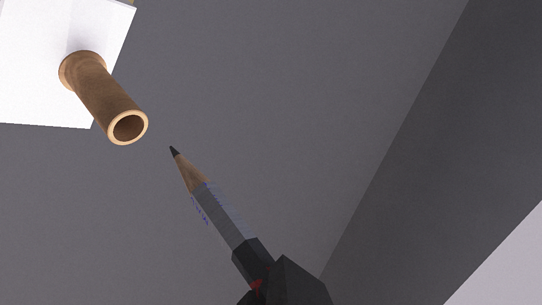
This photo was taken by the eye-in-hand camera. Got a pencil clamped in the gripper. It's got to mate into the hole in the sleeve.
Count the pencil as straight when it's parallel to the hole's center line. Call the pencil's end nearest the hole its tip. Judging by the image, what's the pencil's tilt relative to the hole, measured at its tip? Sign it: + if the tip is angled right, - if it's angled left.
4°

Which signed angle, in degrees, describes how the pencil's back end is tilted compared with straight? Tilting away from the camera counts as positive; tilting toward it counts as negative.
+2°

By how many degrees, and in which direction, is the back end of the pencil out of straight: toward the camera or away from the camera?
2°, away from the camera

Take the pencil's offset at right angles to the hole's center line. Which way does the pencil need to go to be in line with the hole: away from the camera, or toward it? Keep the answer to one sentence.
It needs to go away from the camera.

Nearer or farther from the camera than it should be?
nearer

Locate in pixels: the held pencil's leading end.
[170, 146]

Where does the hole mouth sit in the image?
[129, 128]

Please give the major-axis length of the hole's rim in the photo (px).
34

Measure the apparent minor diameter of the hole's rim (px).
24

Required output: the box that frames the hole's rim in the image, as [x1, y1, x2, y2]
[113, 114, 144, 141]

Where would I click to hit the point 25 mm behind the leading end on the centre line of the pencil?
[207, 198]

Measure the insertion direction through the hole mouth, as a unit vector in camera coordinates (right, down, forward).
[-0.63, -0.59, 0.50]

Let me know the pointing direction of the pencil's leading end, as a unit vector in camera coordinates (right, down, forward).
[-0.59, -0.65, 0.48]

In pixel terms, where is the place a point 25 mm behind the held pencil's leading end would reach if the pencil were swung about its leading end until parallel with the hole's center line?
[211, 193]

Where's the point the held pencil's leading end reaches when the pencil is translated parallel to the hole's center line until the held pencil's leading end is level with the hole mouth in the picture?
[139, 111]
